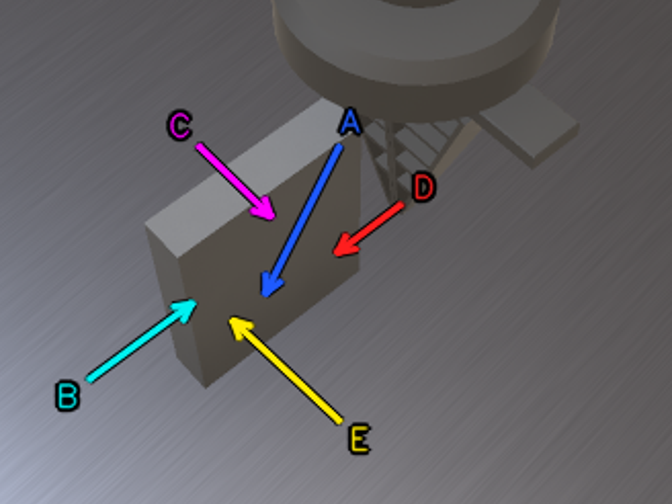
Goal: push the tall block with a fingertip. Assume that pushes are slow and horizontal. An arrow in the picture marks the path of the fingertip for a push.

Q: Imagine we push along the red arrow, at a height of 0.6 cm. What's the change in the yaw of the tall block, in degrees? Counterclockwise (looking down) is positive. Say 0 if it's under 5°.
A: 0
